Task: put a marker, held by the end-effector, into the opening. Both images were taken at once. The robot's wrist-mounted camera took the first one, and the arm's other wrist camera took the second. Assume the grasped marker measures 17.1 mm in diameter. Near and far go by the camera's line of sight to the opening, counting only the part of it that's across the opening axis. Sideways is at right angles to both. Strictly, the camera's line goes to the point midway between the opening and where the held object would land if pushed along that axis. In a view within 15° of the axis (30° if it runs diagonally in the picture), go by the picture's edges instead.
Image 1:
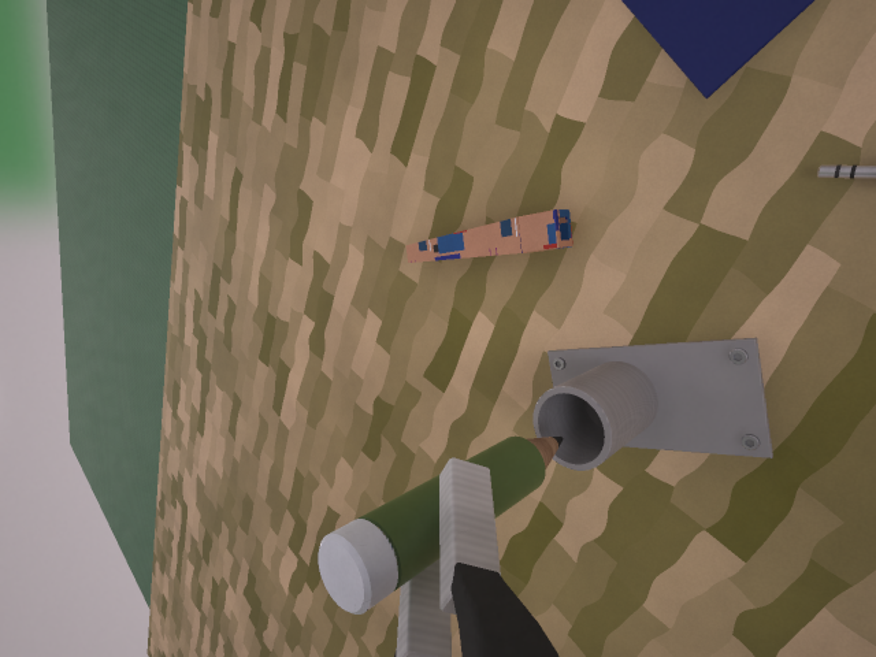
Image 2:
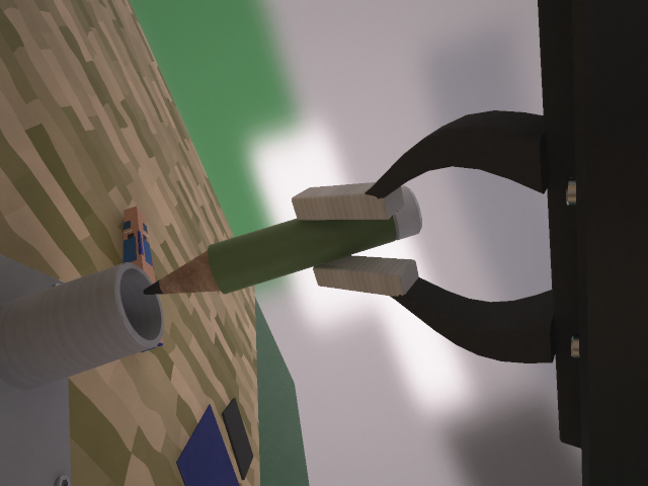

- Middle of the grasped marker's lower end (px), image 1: (560, 438)
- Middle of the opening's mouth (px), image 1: (569, 428)
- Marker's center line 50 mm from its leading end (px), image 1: (469, 495)
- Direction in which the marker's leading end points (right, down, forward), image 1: [0.66, -0.15, 0.74]
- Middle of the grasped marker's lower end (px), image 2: (144, 292)
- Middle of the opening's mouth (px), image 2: (142, 303)
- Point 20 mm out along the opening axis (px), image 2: (199, 284)
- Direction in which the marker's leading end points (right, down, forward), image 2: [-0.95, 0.30, -0.04]
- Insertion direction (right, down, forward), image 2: [-0.95, 0.32, -0.04]
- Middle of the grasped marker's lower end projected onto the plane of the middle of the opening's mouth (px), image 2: (137, 294)
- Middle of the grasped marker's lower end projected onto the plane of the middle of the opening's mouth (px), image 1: (564, 436)
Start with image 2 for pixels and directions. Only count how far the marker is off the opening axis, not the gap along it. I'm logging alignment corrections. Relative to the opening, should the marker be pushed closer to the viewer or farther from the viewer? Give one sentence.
It should be pushed farther from the viewer.
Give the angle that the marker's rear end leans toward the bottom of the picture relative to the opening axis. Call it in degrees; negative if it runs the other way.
1.7
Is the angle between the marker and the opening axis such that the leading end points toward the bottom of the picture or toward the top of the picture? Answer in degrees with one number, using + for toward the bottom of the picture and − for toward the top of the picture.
-1.7
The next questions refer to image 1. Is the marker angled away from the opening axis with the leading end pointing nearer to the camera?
No
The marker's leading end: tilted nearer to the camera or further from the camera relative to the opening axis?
Further
